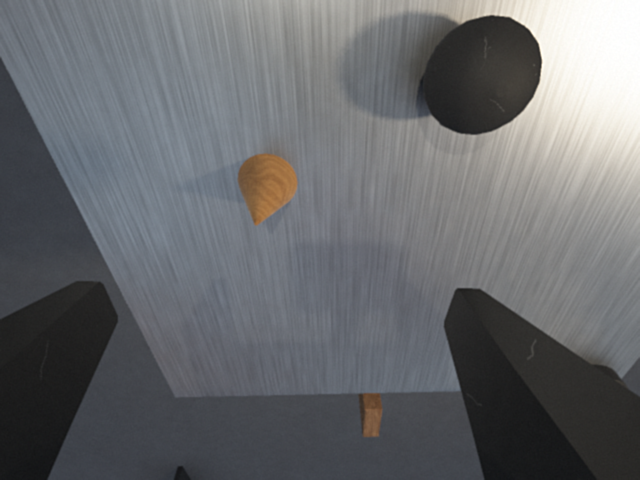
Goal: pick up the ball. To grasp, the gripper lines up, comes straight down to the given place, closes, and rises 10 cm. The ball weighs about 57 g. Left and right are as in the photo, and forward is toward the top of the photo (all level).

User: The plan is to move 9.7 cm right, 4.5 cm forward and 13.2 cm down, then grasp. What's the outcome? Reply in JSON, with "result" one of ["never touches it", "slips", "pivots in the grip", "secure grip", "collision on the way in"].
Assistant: {"result": "secure grip"}

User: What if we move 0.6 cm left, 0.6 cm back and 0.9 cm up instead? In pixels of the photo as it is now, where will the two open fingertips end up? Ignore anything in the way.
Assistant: (84, 334) and (433, 339)

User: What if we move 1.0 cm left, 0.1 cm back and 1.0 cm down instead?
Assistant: (97, 281) and (412, 286)

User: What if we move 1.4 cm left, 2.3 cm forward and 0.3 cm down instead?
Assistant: (40, 236) and (416, 244)

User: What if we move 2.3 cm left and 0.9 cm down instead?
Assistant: (57, 282) and (376, 288)

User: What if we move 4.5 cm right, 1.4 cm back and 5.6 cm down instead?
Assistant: (273, 236) and (500, 241)

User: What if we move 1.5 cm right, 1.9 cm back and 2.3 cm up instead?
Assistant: (145, 402) and (508, 406)
